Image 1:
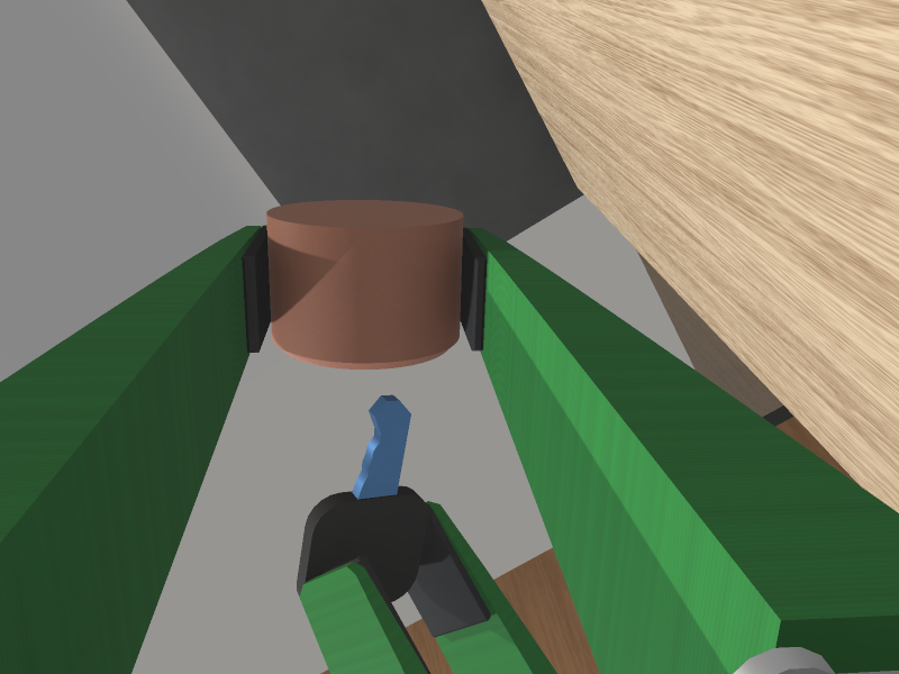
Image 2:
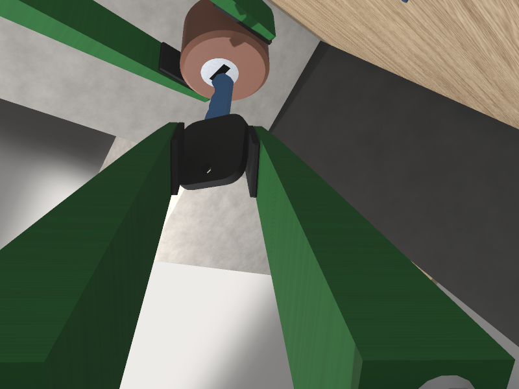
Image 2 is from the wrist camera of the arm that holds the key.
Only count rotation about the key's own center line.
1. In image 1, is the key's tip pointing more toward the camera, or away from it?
toward

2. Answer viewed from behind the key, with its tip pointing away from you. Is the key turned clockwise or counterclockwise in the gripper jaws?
counterclockwise

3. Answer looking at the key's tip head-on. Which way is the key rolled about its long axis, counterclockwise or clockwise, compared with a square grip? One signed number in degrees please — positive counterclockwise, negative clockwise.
-29.5

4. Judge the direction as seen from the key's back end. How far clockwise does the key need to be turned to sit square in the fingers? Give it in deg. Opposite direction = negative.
29.5

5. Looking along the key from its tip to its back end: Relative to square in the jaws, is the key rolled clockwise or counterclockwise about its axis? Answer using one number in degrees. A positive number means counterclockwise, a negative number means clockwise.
-29.5
